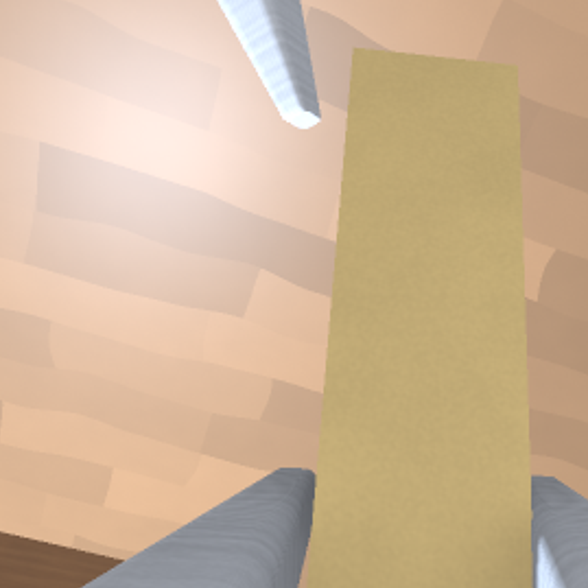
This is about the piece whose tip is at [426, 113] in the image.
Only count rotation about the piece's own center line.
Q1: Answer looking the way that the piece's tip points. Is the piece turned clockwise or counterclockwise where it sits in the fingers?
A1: Clockwise

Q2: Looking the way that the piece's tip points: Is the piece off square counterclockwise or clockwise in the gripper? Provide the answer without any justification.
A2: Clockwise

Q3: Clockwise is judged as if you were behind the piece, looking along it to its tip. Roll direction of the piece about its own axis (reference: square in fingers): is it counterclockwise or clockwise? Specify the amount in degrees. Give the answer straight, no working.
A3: Clockwise, 5 degrees

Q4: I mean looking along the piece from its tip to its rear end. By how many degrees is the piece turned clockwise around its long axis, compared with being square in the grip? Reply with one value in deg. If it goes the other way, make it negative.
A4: -5
